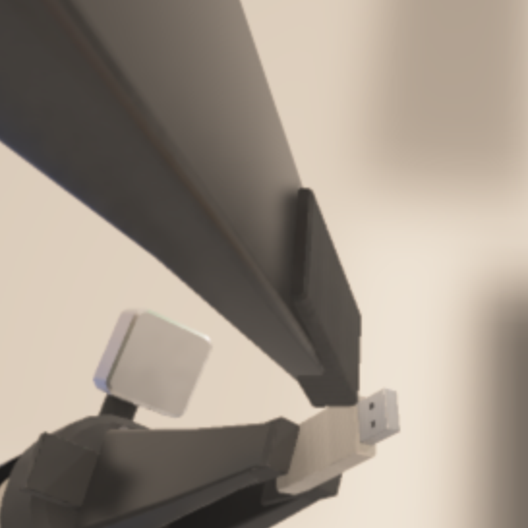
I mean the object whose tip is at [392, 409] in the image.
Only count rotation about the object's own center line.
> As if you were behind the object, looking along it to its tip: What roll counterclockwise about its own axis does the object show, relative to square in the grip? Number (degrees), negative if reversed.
-13
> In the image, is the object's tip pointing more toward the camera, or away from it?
Toward
